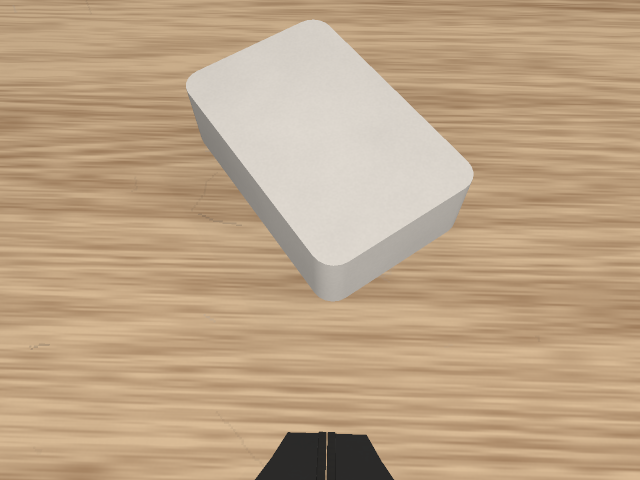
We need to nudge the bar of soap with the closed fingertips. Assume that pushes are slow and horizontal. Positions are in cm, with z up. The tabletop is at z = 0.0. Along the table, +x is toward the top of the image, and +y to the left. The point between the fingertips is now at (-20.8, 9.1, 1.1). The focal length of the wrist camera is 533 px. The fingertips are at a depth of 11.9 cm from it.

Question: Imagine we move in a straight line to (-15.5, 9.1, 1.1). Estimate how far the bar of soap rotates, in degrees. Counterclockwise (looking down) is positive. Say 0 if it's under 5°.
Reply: 0
